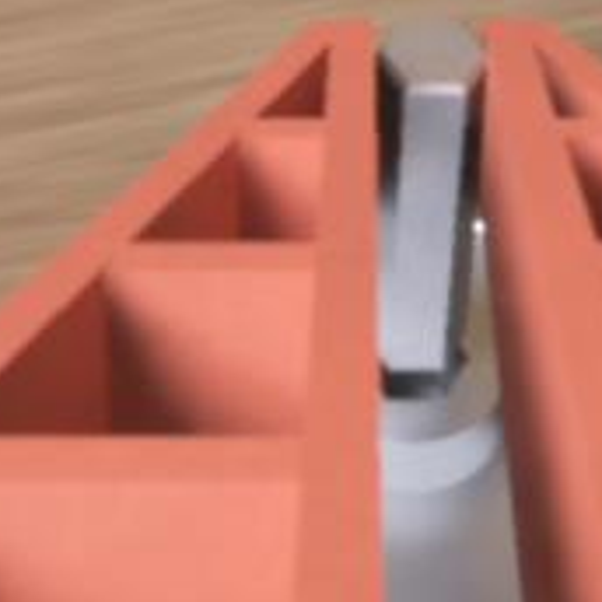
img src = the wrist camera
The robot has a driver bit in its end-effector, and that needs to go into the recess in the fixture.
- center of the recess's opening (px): (413, 358)
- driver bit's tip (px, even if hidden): (414, 335)
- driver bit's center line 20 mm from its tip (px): (426, 164)
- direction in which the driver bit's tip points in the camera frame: [-0.03, 0.76, 0.65]
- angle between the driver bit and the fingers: 63.7°
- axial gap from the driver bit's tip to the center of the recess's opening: 2.1 mm
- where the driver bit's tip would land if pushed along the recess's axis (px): (413, 351)
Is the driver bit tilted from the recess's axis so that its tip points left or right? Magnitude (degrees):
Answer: 1.4° left
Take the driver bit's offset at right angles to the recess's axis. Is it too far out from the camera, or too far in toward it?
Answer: Too far out from the camera, 0.6 mm.
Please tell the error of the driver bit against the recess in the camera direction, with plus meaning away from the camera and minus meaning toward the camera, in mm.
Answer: +0.6 mm
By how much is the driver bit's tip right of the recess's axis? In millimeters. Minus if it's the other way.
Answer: 0.0
